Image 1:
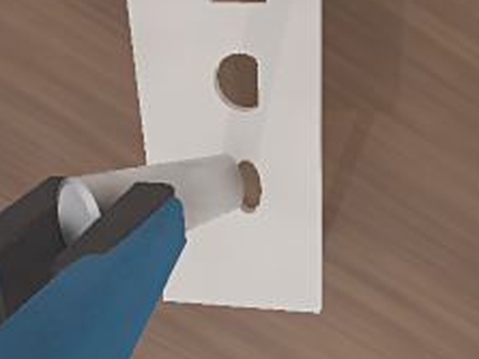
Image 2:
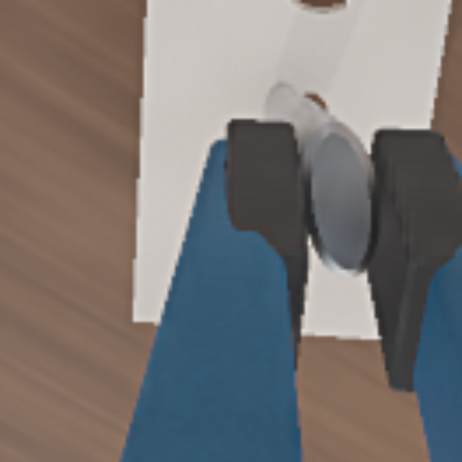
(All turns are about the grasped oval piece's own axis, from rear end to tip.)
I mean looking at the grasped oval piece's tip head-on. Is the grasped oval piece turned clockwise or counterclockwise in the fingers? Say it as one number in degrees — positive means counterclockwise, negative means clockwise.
-12
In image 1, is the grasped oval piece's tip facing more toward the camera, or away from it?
Away
